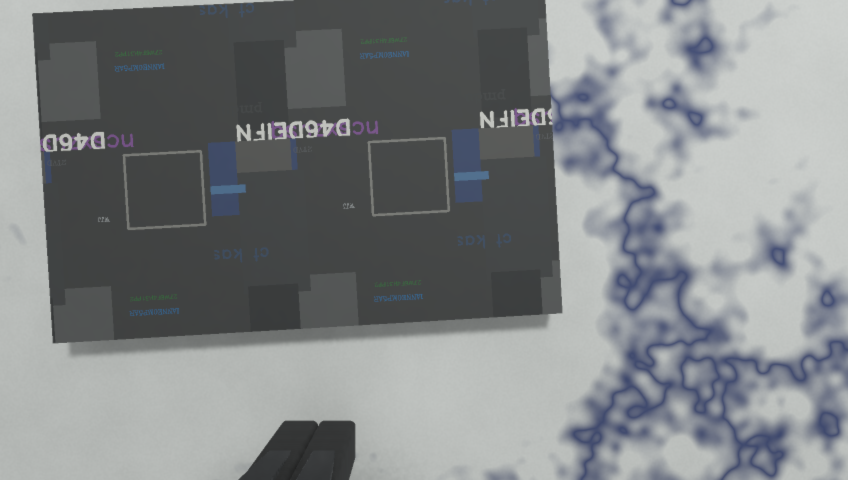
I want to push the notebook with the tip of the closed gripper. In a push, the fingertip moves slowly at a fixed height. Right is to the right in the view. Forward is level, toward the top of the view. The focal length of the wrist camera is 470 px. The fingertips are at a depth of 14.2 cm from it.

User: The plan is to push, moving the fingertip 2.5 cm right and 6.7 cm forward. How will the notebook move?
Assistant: It slides, and turns counterclockwise by about 20° (seen from above).
